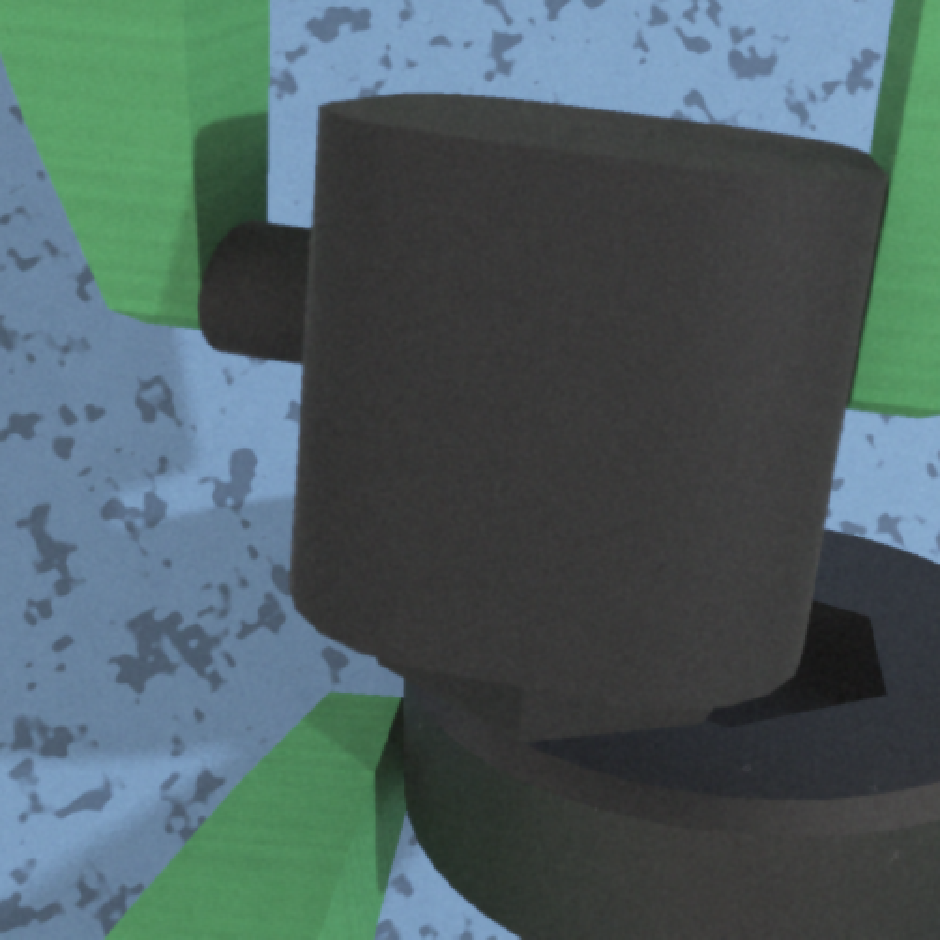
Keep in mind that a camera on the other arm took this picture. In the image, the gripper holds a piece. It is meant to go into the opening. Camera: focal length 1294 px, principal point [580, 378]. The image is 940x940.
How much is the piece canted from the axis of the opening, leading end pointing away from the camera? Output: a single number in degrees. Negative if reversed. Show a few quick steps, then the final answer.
If it were straight, the piece would be seen about 63° from end-on
It's seen about 63° from end-on
Its tail end leans 63 - 63 = 0°
=> 0

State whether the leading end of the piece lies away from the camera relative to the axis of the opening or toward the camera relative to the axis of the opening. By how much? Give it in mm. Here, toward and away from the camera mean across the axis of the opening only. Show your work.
Leading end at [553, 651], opening at [729, 641]
Gap along the axis ≈ 7.1 mm
Pushed straight in, it lands at [551, 731]
Its miss has a component of 99.9 px toward the camera
Scale that way ≈ 5.57 px/mm
Offset = 99.9 / 5.57 = 17.9 mm
=> toward, 17.9 mm

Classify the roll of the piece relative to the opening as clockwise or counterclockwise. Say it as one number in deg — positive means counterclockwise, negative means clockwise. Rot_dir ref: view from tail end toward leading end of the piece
-2

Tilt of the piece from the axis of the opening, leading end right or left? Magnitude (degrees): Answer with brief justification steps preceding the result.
Leading end at [553, 651]
30 mm back along its center line: [599, 278]
If it were straight, that would be at [563, 275]
The difference has a component of 36.5 px right
At about 13.73 px/mm, that's 36.5 / 13.73 = 2.7 mm
Its tail end leans asin(2.7 / 30) = 5° that way, so its leading end points left
=> left, 5°
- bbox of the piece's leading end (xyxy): [385, 581, 710, 740]
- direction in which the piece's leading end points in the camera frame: [-0.12, 0.96, 0.26]
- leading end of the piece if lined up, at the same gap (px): [733, 570]
